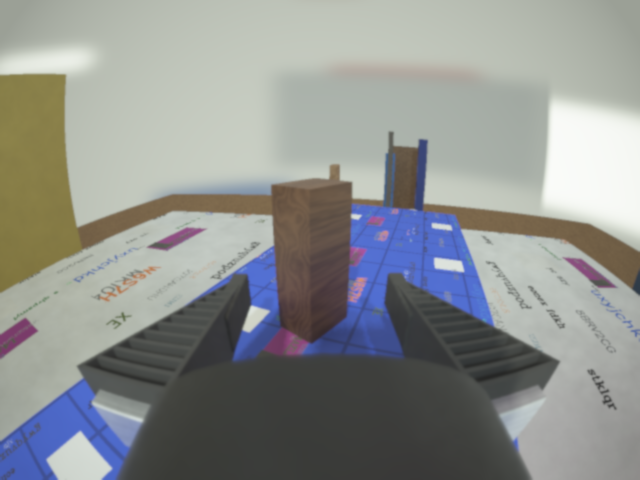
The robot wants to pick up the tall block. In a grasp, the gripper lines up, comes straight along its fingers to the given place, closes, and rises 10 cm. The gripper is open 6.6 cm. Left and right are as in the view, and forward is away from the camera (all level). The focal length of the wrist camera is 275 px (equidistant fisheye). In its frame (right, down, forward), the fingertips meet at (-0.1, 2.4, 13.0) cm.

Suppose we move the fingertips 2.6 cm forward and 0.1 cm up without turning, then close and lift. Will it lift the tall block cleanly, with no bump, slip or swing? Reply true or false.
false

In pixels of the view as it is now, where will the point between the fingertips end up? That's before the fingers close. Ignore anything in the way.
(318, 265)

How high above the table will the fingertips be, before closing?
5.2 cm

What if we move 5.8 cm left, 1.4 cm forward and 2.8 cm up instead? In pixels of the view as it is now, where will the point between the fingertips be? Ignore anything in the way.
(206, 226)
